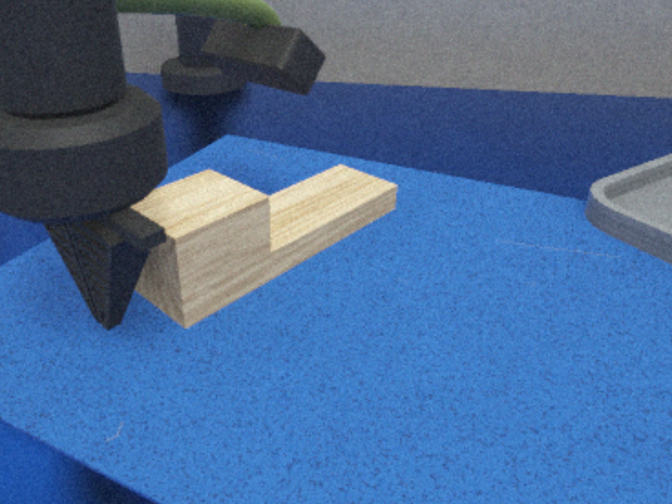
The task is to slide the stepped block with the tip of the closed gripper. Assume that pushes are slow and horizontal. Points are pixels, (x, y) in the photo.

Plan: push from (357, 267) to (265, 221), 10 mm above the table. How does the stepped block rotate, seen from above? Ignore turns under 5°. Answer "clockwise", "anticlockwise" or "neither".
anticlockwise
